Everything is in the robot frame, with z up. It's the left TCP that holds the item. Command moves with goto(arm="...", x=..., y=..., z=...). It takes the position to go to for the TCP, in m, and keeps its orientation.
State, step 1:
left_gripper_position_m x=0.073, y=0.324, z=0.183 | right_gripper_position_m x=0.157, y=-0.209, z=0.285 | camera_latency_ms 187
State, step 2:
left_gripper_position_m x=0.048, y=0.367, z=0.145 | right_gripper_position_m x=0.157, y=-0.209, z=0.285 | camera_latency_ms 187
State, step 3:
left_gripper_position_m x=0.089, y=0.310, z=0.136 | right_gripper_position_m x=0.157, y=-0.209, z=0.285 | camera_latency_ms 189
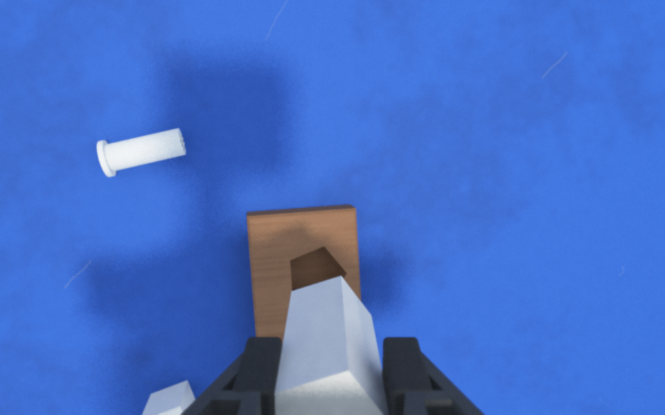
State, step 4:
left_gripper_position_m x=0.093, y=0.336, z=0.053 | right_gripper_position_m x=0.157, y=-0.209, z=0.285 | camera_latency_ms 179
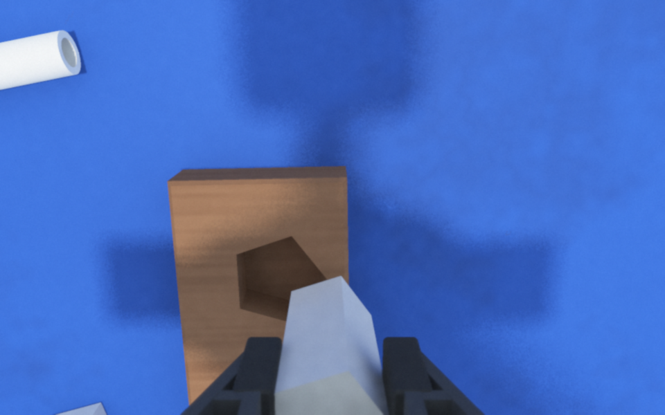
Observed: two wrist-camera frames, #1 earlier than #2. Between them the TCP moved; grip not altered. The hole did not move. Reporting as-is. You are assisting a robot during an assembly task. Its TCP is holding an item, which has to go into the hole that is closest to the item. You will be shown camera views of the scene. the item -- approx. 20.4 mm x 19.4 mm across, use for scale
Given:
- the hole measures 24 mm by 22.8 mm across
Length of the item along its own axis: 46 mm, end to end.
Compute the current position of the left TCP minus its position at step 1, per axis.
x=0.020, y=0.012, z=-0.130
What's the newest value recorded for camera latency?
179 ms
